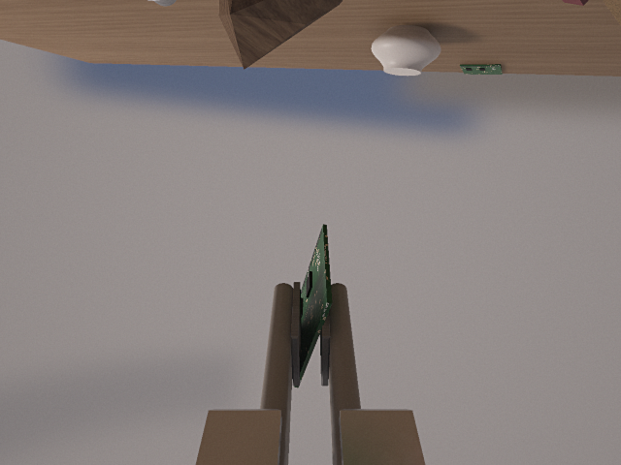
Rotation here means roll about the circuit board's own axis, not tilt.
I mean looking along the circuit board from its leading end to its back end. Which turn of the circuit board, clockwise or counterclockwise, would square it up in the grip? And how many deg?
clockwise, 15°

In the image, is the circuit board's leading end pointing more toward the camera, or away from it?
away

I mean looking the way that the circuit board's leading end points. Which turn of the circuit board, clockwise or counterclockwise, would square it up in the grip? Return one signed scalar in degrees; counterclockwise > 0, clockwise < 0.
+15

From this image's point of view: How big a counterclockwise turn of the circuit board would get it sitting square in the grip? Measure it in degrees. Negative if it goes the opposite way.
+15
